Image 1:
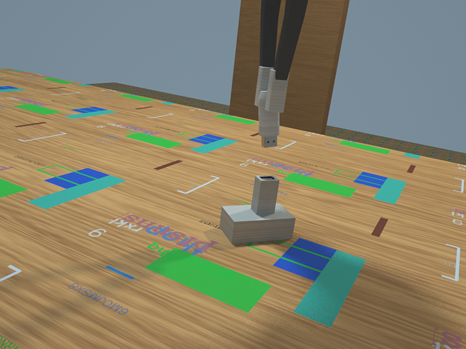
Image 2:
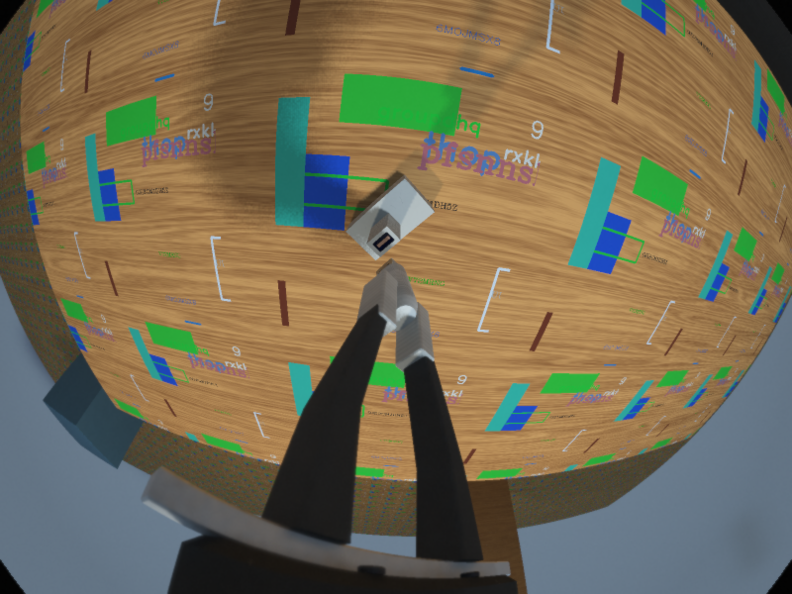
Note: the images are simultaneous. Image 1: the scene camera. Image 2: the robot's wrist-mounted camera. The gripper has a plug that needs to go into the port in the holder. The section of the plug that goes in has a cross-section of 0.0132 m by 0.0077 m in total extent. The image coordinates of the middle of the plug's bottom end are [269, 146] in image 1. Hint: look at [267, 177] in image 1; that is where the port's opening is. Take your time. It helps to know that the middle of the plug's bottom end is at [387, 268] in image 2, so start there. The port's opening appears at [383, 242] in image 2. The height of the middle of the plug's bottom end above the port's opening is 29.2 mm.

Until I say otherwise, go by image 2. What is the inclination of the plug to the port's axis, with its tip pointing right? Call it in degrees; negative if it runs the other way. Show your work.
Tip at [387, 268]
50 mm back along its center line: [400, 316]
If it were straight, that would be at [383, 316]
The difference has a component of 16.6 px right
At about 2.15 px/mm, that's 16.6 / 2.15 = 7.7 mm
Its tail end leans asin(7.7 / 50) = 9° that way, so its tip points left
Answer: -9
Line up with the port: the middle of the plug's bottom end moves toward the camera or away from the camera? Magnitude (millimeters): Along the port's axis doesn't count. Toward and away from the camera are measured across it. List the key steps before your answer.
Image 2: tip at [387, 268], port at [383, 242]
Image 1: tip at [269, 146], port at [267, 177]
Let g be the gap along the axis, d the offset away from image 2's camera, and s the offset to the right in image 2
s ≈ 4.7 mm
In image 2 it looks 15.6 mm out along the axis: 0.36 g + 0.93 d - 0.03 s = 15.6
In image 1 it looks 29.9 mm out along the axis: 0.95 g + 0.3 d + 0.12 s = 29.9
Solving: g = 29.1 mm, d = 5.7 mm
Answer: toward, 5.7 mm
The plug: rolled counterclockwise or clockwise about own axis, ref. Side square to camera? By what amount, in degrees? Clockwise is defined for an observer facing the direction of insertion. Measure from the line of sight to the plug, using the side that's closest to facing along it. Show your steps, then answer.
Across its tip, its midline runs from [379, 275] to [395, 261]
Square to the camera, that would run from [377, 271] to [398, 265]
So it's rolled about 30° counterclockwise
Answer: counterclockwise, 30°
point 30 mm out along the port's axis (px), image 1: [271, 147]
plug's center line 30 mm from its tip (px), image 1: [269, 114]
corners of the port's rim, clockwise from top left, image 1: [258, 176], [271, 176], [275, 179], [262, 179]
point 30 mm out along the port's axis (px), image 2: [380, 260]
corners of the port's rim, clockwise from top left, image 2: [372, 244], [386, 231], [395, 240], [380, 252]
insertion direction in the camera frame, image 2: [0.01, -0.52, 0.85]
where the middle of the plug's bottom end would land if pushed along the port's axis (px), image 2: [389, 250]
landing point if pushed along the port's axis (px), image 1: [265, 175]
